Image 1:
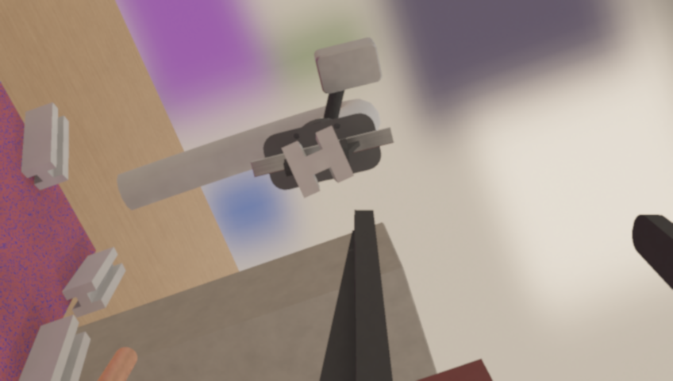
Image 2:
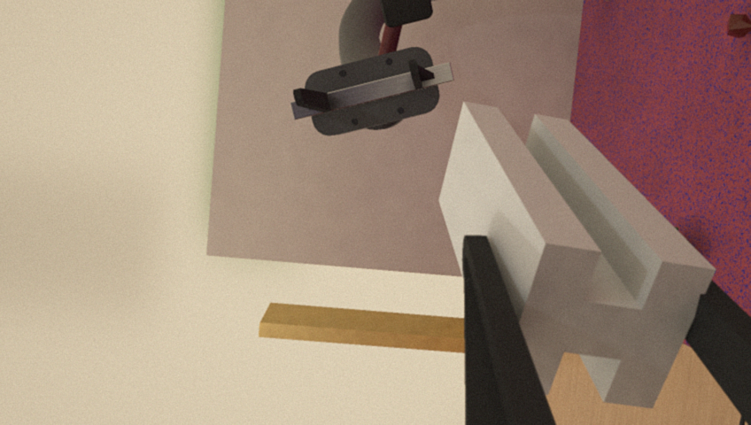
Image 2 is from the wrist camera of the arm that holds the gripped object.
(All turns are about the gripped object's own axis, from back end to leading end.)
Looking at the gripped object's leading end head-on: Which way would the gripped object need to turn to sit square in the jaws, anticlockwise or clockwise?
Clockwise

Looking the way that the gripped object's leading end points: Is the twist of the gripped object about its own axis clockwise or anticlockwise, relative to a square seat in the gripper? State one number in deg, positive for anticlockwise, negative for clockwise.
-10

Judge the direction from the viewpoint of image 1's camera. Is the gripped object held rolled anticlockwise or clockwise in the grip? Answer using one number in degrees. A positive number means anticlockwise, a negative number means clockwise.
10
